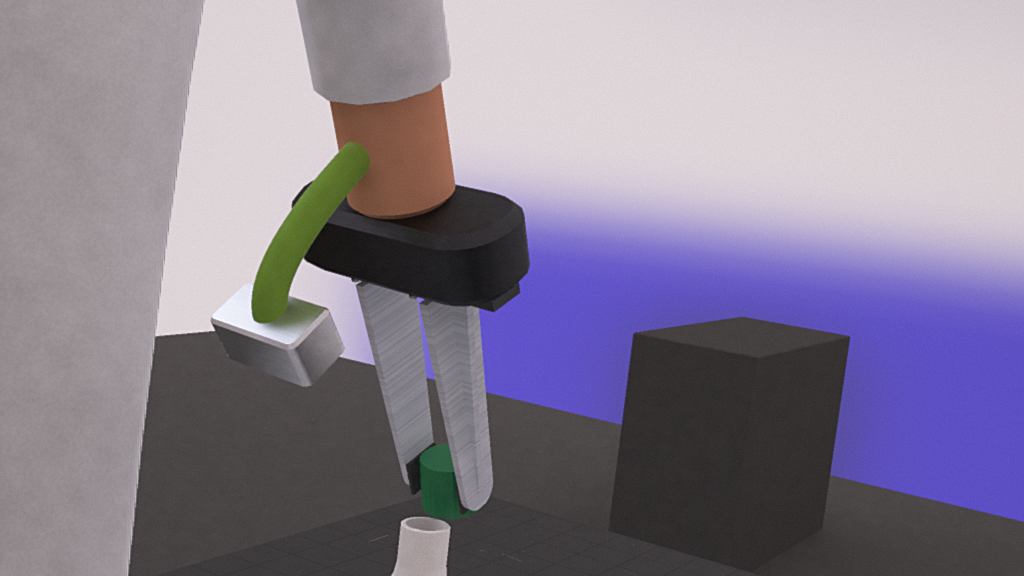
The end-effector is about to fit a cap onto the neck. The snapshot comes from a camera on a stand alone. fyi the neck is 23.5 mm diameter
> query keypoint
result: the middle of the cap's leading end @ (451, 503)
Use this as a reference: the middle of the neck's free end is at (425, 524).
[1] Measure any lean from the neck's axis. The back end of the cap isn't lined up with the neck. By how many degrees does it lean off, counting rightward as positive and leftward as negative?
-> -8°
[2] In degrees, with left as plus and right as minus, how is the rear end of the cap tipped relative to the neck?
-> +8°
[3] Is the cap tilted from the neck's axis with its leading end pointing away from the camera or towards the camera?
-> Away
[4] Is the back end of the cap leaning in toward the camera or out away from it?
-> toward
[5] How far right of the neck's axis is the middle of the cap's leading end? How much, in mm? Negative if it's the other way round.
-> 11.4
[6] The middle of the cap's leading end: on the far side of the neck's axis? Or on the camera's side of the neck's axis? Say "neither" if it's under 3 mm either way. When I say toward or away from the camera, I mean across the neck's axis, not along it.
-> Far side
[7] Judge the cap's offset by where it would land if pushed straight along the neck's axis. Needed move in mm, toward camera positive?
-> 24.2 mm
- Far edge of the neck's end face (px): (426, 517)
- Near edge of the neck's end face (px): (424, 531)
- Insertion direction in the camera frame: [-0.11, 0.99, 0.11]
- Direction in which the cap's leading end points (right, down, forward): [0.02, 0.93, 0.35]
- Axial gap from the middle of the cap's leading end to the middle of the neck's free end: 4.3 mm
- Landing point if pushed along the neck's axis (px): (450, 511)
